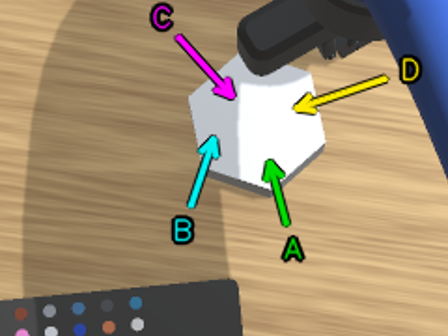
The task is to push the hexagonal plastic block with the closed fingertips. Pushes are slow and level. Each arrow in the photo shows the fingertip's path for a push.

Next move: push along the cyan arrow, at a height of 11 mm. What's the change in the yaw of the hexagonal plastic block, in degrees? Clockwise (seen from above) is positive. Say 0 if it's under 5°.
26
